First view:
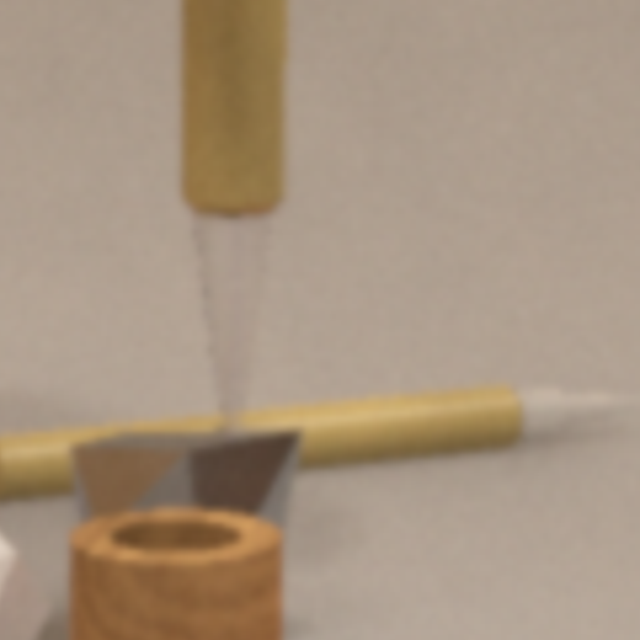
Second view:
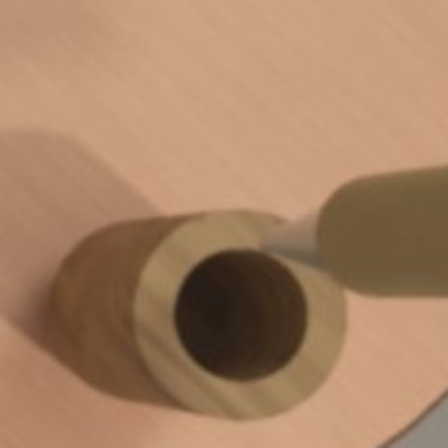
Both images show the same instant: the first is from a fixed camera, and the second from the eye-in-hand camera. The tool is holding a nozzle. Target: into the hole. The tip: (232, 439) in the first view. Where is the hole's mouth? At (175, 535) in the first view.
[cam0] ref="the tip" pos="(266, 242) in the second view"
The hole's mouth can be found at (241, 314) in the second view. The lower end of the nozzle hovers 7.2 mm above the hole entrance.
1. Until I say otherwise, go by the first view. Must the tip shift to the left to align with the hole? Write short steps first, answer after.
Tip at (232, 439), hole at (175, 535)
Gap along the axis ≈ 7.2 mm
Pushed straight in, it lands at (231, 525)
Its miss has a component of 56.5 px to the right
Scale that way ≈ 12.32 px/mm
Offset = 56.5 / 12.32 = 4.6 mm
So: Yes
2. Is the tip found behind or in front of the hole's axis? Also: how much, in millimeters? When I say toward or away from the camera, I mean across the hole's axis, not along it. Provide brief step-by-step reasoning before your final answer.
The first view: tip at (232, 439), hole at (175, 535)
The second view: tip at (266, 242), hole at (241, 314)
Let g be the gap along the axis, d the offset away from the first view's camera, and s the offset to the right in the first view
s ≈ 4.6 mm
In the first view it looks 7.8 mm out along the axis: 0.97 g + 0.25 d = 7.8
In the second view it looks 1.7 mm out along the axis: 0.34 g - 0.82 d + 0.45 s = 1.7
Solving: g = 7.2 mm, d = 3.4 mm
So: Behind, 3.4 mm
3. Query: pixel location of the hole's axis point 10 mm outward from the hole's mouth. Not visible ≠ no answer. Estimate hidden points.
(175, 415)
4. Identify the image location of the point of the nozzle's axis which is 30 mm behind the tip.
(233, 70)
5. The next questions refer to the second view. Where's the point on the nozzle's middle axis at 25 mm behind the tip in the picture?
(412, 234)
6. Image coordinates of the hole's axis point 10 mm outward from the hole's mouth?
(288, 317)
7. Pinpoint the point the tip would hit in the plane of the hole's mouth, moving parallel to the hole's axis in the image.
(233, 244)
